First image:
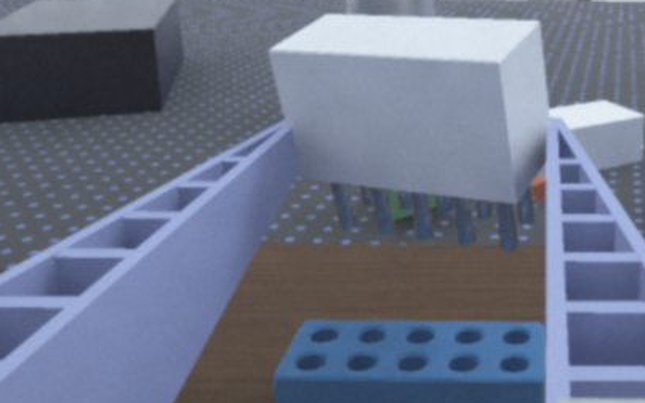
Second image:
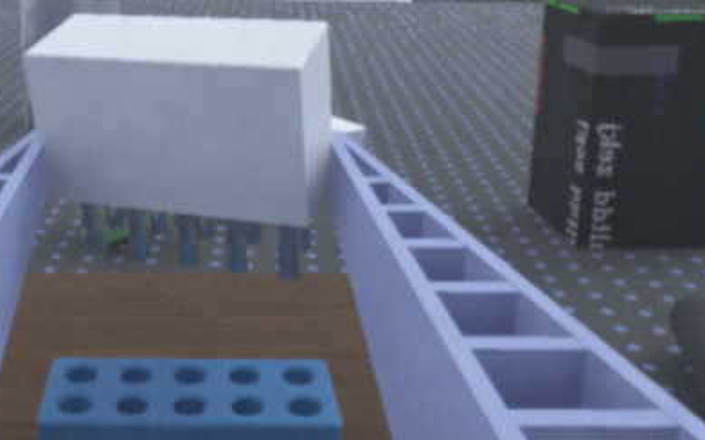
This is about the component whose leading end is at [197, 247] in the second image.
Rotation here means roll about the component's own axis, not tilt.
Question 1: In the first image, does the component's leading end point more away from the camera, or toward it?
away

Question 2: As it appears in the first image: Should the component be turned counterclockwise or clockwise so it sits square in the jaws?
counterclockwise

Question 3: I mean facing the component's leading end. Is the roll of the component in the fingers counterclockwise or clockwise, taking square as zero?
counterclockwise
